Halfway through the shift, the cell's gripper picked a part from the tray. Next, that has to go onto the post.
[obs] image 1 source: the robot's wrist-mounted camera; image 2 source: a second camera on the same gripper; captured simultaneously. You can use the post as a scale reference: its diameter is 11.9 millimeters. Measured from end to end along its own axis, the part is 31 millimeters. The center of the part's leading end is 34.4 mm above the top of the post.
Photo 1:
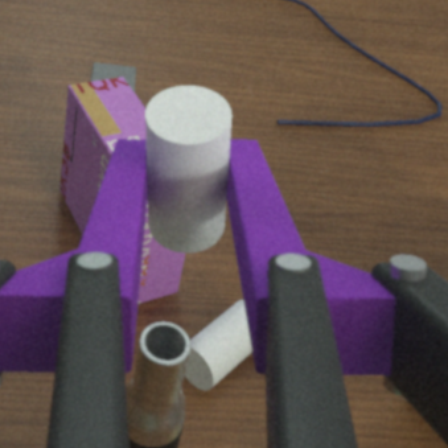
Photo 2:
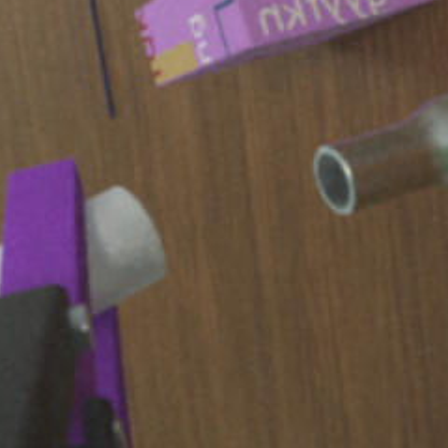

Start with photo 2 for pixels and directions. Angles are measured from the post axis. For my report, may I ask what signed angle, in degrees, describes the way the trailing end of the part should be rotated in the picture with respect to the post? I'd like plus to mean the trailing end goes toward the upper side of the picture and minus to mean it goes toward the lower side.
+10°

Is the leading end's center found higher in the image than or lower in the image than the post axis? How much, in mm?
1.6 mm higher

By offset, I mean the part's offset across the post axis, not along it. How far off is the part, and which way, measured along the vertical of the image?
1.6 mm toward the top

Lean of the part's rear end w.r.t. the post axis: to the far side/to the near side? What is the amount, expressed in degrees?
1° to the near side

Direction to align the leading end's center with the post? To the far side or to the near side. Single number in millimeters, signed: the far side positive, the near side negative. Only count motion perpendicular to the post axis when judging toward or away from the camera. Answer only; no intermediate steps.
-2.9

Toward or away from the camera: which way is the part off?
Away from the camera

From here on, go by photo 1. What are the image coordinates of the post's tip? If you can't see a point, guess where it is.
(165, 342)

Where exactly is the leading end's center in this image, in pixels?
(186, 222)

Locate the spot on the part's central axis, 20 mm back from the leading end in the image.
(187, 156)

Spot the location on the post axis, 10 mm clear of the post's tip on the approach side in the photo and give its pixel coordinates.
(171, 313)

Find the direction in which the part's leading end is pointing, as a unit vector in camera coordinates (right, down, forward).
[0.00, 0.79, 0.61]

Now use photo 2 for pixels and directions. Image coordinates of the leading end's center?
(138, 231)

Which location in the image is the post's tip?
(333, 181)

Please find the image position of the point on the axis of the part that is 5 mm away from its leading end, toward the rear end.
(112, 245)

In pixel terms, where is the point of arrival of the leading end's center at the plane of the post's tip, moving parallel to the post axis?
(322, 174)

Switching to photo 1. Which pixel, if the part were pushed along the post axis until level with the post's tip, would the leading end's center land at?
(165, 330)

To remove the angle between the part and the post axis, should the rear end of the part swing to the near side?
No

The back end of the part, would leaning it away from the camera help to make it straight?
Yes
